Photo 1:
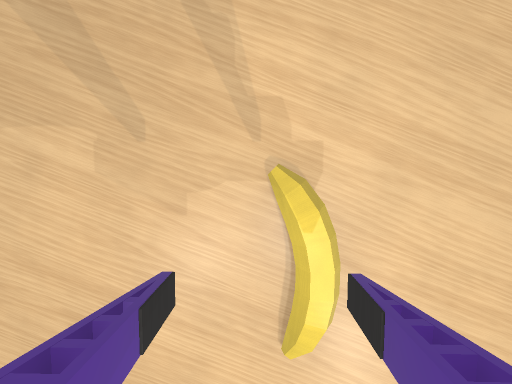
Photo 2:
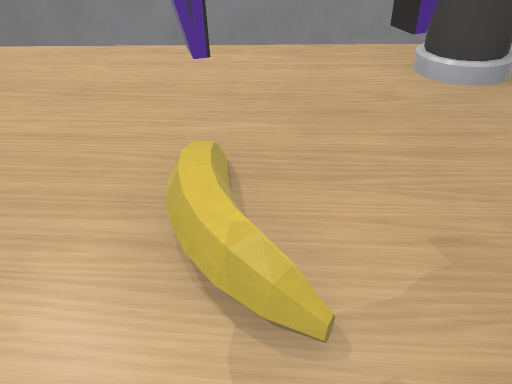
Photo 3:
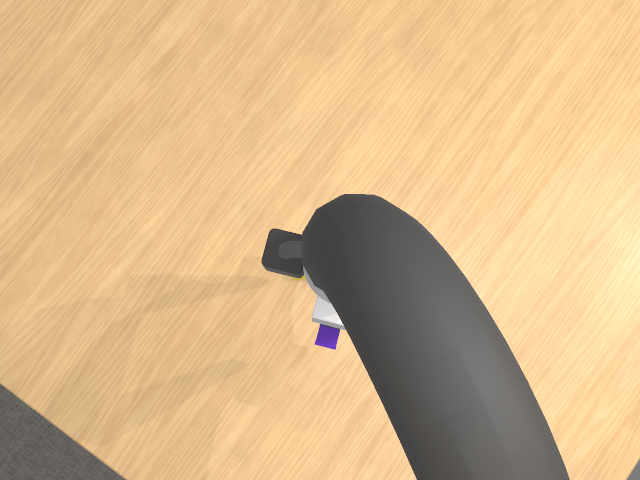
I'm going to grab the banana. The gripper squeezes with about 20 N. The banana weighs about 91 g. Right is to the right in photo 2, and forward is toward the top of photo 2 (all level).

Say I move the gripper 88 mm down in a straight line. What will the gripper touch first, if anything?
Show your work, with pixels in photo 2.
Path of the gripper's tip: (308, 39) to (301, 224)
Height above the table: 99 mm to 12 mm
After 70 mm, a finger hits the banana at (217, 200).
Answer: The banana
